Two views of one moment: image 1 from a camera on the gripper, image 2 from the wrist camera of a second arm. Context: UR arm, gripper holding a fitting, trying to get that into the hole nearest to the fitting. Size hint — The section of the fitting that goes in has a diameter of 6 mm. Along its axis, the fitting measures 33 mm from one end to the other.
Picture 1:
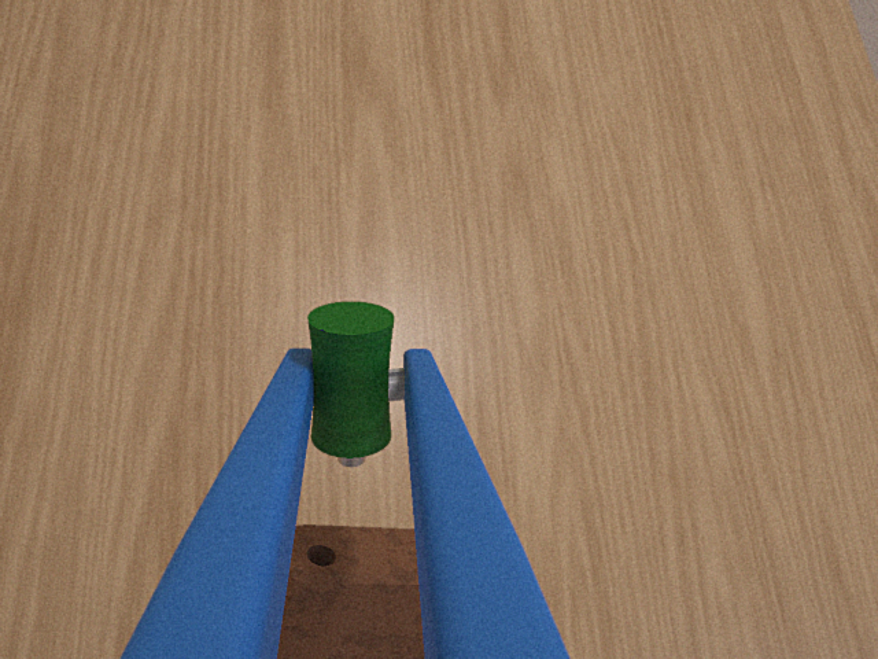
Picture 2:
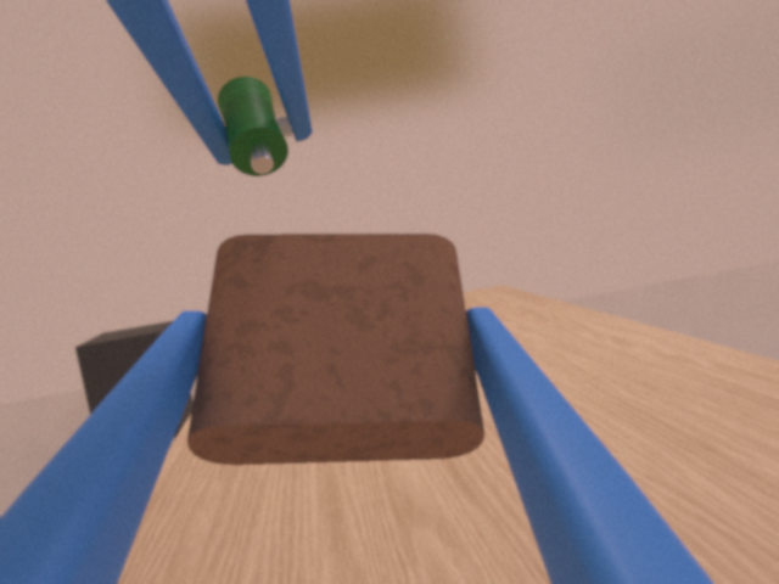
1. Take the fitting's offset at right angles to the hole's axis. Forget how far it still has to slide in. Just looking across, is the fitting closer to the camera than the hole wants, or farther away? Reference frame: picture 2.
closer
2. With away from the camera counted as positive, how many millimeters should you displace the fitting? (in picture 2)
2 mm
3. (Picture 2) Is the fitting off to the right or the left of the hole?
It's off to the left.
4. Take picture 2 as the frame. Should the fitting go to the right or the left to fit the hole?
It should go to the right.
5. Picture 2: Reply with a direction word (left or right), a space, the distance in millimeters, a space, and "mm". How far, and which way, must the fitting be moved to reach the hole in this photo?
right 1 mm
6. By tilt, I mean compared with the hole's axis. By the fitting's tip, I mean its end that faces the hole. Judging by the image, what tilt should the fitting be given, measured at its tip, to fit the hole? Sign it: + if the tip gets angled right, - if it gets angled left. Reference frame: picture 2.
-13°
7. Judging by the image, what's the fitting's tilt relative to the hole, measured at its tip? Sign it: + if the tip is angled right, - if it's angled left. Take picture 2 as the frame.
13°
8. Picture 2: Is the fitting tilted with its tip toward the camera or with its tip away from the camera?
It's tilted 5° with its tip toward the camera.
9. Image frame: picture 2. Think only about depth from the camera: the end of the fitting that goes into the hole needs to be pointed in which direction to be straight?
Away from the camera
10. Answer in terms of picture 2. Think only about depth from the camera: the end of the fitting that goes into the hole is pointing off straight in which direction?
Toward the camera
